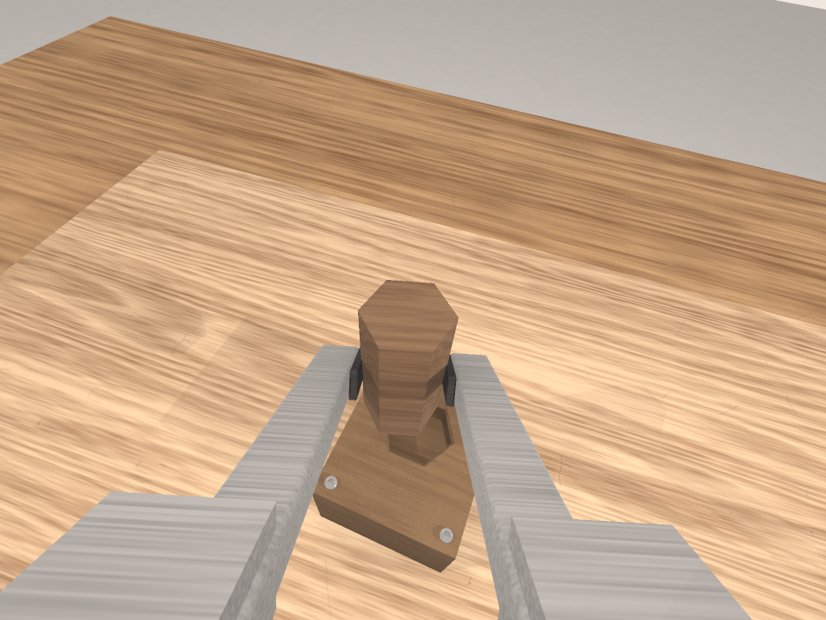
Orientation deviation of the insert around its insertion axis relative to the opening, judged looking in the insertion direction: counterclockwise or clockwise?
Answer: counterclockwise
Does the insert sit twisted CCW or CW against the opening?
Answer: It sits twisted 19.3° CCW.
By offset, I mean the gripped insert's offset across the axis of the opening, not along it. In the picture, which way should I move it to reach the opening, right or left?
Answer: right
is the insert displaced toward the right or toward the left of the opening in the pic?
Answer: toward the left
